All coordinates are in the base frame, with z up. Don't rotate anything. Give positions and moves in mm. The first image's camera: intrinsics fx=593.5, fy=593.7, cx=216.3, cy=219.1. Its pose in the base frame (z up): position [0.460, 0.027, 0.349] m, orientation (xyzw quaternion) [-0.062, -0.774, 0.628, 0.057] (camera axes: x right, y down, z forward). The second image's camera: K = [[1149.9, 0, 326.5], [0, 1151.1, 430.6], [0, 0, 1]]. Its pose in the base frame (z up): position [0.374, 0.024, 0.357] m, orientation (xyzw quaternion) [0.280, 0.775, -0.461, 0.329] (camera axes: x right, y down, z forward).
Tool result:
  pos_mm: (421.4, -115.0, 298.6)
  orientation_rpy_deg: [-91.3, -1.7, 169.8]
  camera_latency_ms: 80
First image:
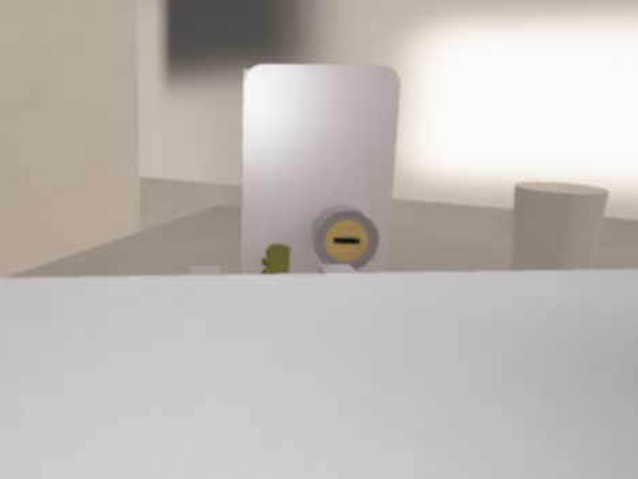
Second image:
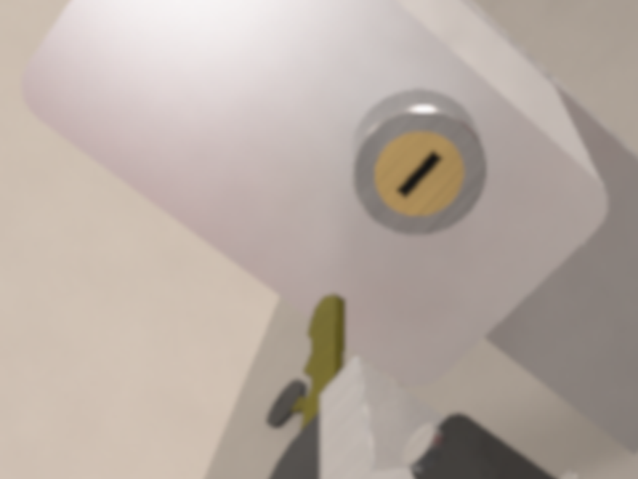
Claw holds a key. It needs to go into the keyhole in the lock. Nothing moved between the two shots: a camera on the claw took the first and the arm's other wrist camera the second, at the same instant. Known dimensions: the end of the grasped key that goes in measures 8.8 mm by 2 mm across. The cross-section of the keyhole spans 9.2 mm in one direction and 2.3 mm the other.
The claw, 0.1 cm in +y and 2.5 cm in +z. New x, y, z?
(421.4, -114.0, 323.6)

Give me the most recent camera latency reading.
80 ms
